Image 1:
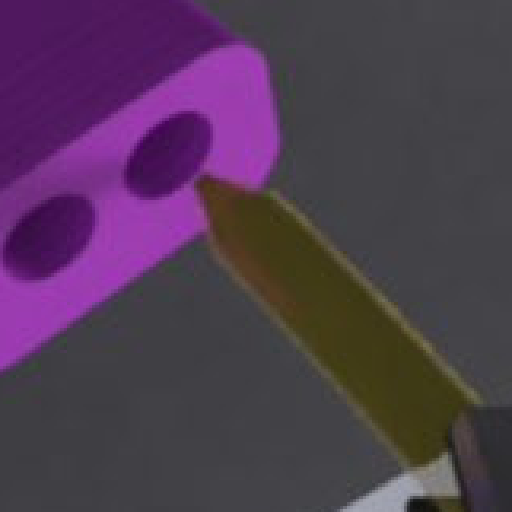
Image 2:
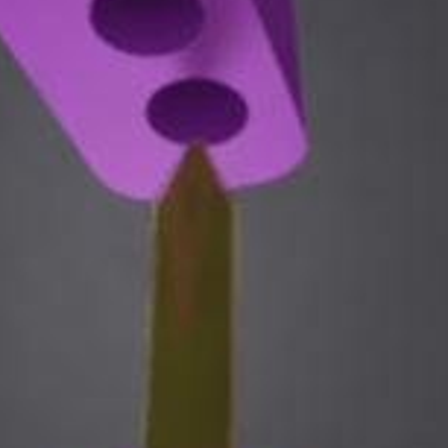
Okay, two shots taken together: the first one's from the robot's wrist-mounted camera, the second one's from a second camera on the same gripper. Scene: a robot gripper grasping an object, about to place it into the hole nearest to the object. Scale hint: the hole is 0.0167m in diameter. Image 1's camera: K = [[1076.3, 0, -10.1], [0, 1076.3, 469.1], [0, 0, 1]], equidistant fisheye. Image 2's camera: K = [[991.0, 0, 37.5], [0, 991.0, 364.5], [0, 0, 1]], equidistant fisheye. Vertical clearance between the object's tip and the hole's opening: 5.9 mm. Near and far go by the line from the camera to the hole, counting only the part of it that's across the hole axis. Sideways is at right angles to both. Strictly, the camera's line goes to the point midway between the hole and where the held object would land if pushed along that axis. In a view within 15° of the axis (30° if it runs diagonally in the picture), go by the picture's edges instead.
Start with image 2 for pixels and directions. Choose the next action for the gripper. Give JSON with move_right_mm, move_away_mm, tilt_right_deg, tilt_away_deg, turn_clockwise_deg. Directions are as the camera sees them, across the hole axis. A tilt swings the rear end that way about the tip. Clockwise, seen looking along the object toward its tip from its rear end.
{"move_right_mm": 0.2, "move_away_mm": -1.2, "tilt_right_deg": 0, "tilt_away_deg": 0, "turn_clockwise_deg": 0}
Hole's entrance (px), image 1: (169, 157)
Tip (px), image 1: (198, 177)
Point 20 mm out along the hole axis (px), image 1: (250, 238)
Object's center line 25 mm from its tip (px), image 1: (305, 285)
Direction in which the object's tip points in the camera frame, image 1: [-0.49, -0.72, 0.49]
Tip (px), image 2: (195, 146)
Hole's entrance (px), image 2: (197, 113)
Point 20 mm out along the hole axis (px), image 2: (196, 214)
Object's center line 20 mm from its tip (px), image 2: (194, 251)
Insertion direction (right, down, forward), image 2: [0.10, -0.89, 0.45]
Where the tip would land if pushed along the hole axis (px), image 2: (196, 118)
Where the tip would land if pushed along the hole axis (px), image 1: (175, 155)
